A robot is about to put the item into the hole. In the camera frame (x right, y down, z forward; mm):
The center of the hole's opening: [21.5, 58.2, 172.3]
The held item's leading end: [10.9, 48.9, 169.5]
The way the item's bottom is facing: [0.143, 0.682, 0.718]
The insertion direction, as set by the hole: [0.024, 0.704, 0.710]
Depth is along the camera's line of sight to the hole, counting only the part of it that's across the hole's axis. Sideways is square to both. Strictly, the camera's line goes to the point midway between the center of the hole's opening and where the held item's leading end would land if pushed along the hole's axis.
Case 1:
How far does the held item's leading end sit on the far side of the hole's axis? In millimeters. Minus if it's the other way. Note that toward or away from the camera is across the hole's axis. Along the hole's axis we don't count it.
+3
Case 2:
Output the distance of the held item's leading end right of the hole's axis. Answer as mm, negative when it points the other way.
-11
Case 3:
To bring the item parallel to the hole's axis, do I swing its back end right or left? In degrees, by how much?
right, 6.6°
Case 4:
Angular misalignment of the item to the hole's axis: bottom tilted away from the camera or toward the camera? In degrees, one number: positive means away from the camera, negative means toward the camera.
+2.2
